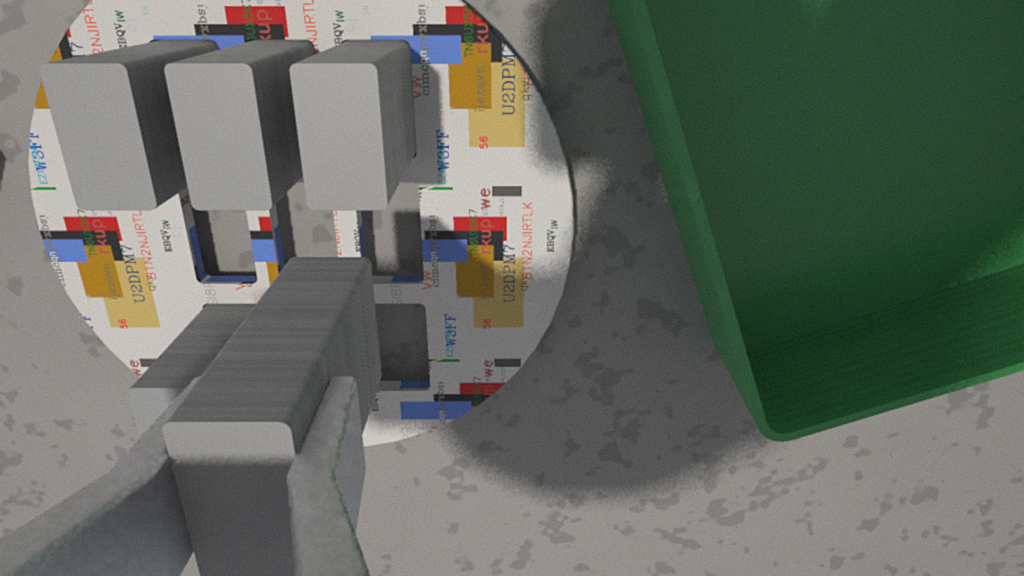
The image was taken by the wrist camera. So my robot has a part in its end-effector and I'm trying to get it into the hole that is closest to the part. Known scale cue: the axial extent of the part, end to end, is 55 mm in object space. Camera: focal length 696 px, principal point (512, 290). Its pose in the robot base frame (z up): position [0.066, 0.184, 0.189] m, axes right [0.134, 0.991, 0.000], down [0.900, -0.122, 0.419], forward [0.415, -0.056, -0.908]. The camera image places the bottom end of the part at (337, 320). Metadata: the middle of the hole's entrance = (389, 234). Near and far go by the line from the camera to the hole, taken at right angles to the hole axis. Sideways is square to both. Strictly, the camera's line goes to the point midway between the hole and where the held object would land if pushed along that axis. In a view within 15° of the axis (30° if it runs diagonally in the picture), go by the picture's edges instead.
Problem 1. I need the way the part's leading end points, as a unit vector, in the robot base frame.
[0.00, 0.00, -1.00]

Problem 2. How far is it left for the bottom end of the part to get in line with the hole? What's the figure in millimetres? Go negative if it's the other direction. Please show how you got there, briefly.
Leading end at (337, 320), hole at (389, 234)
Gap along the axis ≈ 50.1 mm
Pushed straight in, it lands at (379, 235)
Its miss has a component of 8.9 px left
Scale that way ≈ 3.78 px/mm
Offset = 8.9 / 3.78 = 2.4 mm
=> -2.4

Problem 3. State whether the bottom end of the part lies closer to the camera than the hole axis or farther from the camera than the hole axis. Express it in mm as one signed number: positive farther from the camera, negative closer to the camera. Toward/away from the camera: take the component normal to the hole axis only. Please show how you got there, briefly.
Leading end at (337, 320), hole at (389, 234)
Gap along the axis ≈ 50.1 mm
Pushed straight in, it lands at (379, 235)
Its miss has a component of 5.5 px farther from the camera
Scale that way ≈ 3.42 px/mm
Offset = 5.5 / 3.42 = 1.6 mm
=> 1.6

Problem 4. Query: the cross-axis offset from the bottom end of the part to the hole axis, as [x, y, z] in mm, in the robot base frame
[0.1, 2.9, 0.0]
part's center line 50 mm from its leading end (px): (255, 486)
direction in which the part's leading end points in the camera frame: [0.00, -0.42, 0.91]
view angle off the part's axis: 31°
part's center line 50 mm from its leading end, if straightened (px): (254, 485)
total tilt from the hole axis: 0°
